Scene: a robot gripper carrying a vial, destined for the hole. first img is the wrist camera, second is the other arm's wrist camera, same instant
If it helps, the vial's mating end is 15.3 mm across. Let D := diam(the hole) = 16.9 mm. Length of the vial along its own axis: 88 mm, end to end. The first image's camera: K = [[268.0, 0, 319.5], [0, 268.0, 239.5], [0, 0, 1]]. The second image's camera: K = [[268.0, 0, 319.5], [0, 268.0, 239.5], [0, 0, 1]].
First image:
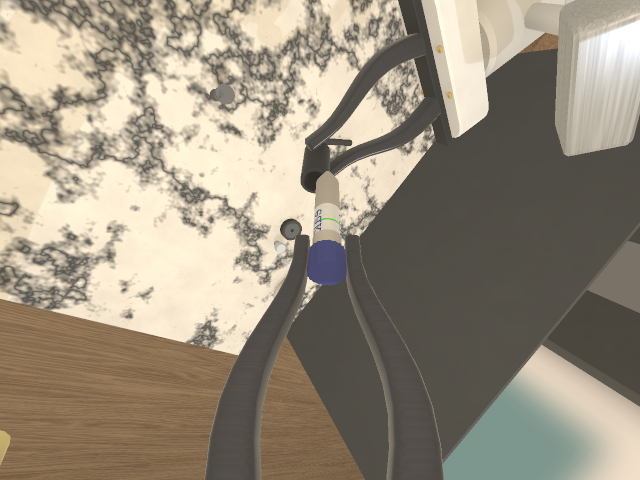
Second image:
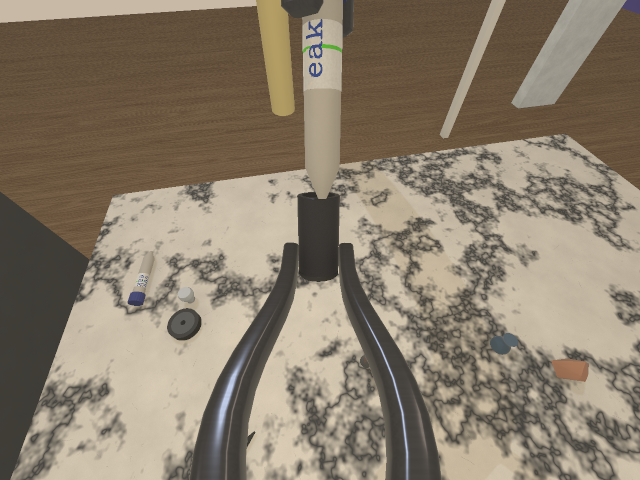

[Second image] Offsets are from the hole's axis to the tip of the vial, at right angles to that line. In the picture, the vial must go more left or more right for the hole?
More left

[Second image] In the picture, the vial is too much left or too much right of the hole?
Too much right

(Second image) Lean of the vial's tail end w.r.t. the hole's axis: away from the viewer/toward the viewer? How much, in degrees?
0°

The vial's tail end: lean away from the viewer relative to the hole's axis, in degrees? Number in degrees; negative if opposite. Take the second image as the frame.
0

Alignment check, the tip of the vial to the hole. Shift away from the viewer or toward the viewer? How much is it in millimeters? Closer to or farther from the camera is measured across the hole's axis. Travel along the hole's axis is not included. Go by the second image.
Away, 11 mm

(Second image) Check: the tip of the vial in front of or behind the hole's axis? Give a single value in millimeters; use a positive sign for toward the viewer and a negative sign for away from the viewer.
+11

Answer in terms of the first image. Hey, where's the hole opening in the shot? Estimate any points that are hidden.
[314, 181]

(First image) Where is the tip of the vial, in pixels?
[327, 173]

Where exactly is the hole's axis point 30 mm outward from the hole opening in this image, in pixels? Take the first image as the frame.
[312, 207]

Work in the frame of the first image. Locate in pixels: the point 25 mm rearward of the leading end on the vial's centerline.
[327, 194]

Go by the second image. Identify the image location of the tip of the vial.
[322, 198]

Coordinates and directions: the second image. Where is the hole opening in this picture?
[318, 194]

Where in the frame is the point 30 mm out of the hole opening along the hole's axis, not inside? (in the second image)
[318, 130]

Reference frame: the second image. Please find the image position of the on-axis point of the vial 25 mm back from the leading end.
[322, 140]

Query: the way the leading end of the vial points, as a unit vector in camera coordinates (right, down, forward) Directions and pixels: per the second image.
[0.00, 0.95, 0.33]

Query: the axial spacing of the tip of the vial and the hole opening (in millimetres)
0 mm

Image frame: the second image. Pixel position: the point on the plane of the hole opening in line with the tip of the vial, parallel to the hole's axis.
[322, 198]

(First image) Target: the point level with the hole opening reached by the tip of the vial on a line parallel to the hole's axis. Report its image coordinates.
[327, 173]

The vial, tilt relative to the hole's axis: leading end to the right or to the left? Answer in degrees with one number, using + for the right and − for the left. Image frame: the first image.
0

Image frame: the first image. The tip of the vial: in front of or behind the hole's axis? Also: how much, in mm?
In front, 8 mm

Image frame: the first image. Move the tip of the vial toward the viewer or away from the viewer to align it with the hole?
Away
